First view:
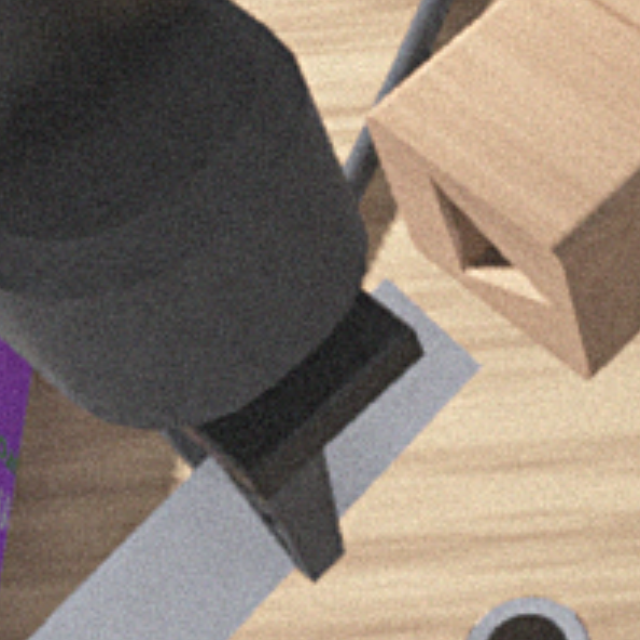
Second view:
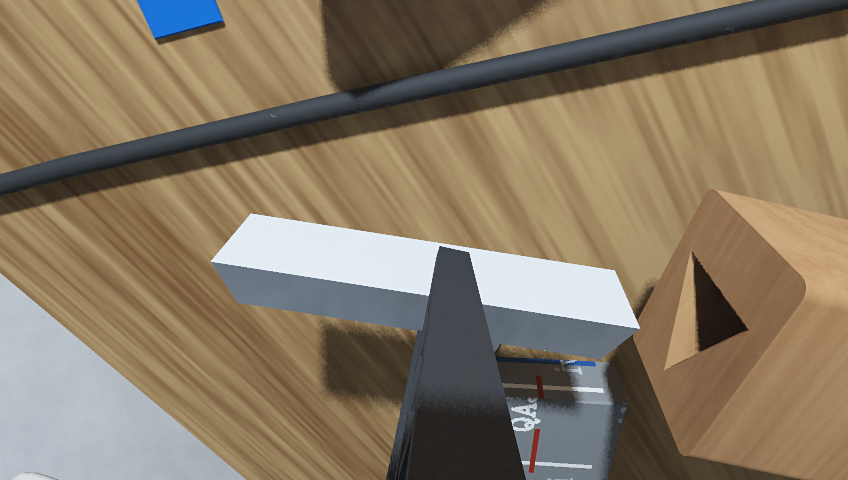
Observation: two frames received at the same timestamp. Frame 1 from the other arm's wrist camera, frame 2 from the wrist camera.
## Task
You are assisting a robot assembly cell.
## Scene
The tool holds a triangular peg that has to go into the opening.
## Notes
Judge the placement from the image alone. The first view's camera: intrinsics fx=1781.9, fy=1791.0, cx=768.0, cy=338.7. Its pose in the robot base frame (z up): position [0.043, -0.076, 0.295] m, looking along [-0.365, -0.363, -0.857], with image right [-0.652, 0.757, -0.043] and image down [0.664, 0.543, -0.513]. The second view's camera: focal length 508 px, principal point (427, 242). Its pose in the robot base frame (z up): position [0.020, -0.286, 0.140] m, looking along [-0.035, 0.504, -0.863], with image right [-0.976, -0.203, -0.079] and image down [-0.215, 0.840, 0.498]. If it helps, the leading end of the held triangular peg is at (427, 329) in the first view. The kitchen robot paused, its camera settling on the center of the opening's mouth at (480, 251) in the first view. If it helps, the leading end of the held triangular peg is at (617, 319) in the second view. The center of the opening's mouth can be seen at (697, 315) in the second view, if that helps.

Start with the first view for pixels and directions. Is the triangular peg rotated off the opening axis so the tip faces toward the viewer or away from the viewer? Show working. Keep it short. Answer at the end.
If it were straight, the triangular peg would be seen about 76° from end-on
It's seen about 74° from end-on
Its back end leans 76 - 74 = 2° toward the viewer, so its tip points away from the viewer
=> Away

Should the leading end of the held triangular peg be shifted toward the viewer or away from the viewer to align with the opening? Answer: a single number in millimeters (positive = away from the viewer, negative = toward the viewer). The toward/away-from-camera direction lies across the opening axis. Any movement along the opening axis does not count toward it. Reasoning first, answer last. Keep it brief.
The first view: tip at (427, 329), opening at (480, 251)
The second view: tip at (617, 319), opening at (697, 315)
Let g be the gap along the axis, d the offset away from the first view's camera, and s the offset downward in the first view
s ≈ 3.4 mm
In the first view it looks 14.8 mm out along the axis: 0.96 g + 0.29 d = 14.8
In the second view it looks 4.5 mm across the axis (down is positive): -0.89 d + 0.45 s = 4.5
Solving: g = 16.4 mm, d = -3.3 mm
=> 3.3

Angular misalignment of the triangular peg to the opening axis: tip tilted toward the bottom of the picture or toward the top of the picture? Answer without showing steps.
Up
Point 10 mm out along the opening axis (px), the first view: (437, 291)
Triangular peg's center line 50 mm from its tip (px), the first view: (206, 560)
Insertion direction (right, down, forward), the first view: [0.65, -0.66, 0.37]
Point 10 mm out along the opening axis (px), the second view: (653, 306)
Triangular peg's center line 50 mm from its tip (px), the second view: (391, 283)
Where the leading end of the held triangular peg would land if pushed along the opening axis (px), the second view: (689, 334)
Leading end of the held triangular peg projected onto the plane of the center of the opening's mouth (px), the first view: (499, 263)

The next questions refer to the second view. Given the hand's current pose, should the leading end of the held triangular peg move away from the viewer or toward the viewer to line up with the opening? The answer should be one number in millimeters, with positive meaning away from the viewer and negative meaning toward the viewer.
-1.7

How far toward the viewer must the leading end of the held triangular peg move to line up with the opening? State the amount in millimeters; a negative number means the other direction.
1.7

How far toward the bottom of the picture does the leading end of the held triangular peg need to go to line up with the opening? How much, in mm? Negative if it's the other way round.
-4.4

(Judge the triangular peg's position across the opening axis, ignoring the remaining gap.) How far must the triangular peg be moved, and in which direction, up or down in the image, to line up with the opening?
4.4 mm up
